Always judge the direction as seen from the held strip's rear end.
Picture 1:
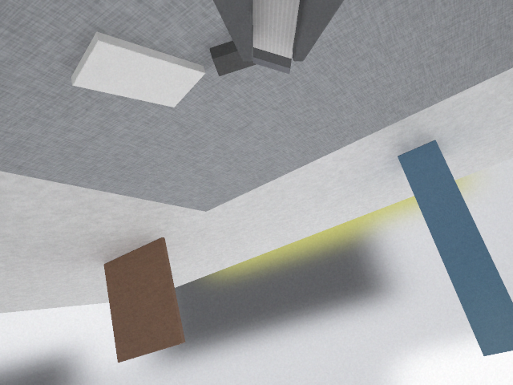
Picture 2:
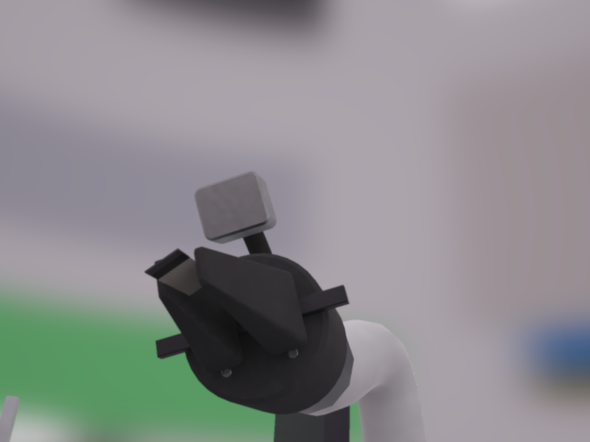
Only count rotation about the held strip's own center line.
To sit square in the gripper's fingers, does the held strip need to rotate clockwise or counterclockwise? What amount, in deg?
Counterclockwise, 19°
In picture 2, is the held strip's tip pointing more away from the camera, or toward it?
Toward
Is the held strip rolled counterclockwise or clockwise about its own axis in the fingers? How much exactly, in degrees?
Clockwise, 19°
